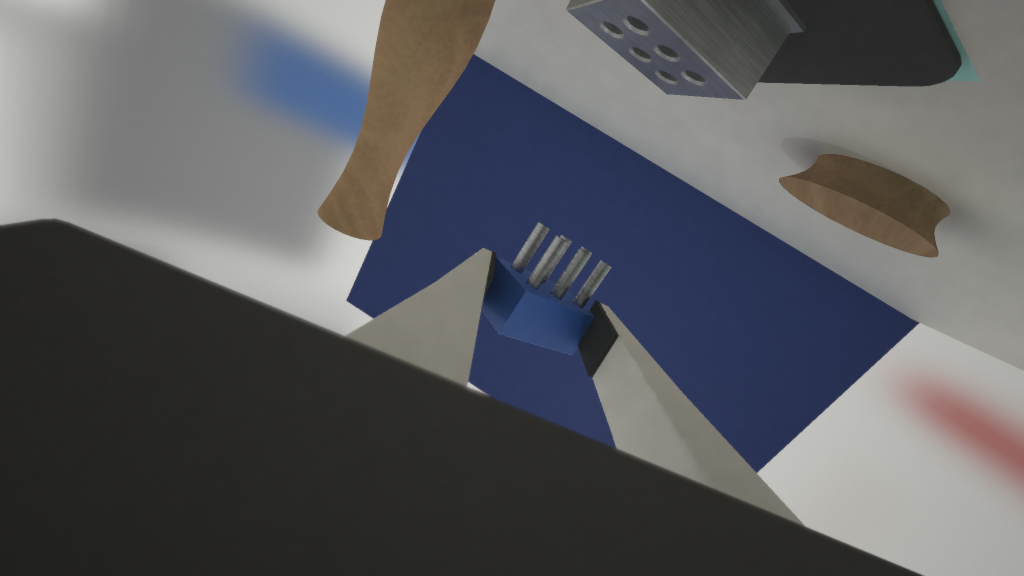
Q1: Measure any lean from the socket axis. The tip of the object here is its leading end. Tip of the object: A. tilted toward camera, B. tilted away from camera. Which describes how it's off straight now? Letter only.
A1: B
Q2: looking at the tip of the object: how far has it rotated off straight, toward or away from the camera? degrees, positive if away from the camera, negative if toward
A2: +2°
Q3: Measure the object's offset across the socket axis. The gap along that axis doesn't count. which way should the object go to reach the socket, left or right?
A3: left
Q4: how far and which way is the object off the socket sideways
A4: 9.0 mm right
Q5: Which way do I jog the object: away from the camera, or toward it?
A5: toward
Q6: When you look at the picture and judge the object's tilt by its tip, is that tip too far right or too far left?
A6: The tip is too far right.
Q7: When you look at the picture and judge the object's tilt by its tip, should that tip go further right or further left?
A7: The tip should go further left.
